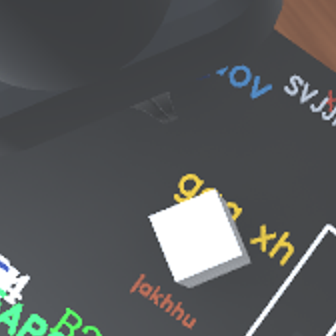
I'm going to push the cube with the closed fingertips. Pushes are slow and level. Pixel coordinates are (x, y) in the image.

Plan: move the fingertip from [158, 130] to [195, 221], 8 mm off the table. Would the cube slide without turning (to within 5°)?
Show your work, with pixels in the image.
In the image, it goes mostly down.
The center of mass is at [201, 240].
The push's line passes through the center of mass.
Pushing down, through the center of mass, slides it with almost no turn.
Answer: Yes
